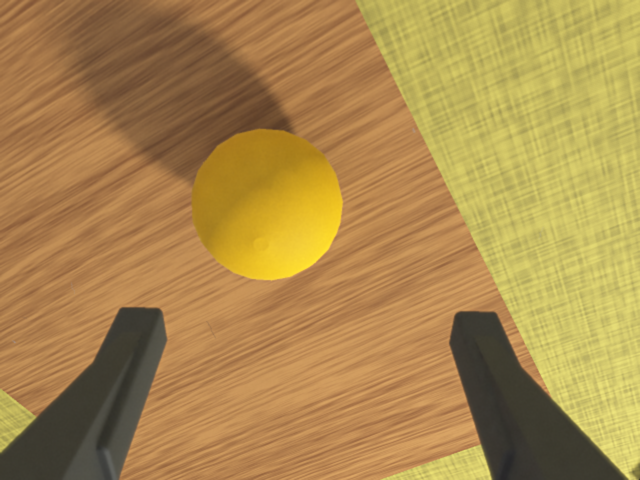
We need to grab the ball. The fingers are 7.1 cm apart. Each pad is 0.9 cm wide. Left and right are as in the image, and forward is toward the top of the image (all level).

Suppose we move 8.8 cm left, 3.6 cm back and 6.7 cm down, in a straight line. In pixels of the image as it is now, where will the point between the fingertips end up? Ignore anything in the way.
(87, 285)

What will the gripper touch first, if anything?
Nothing
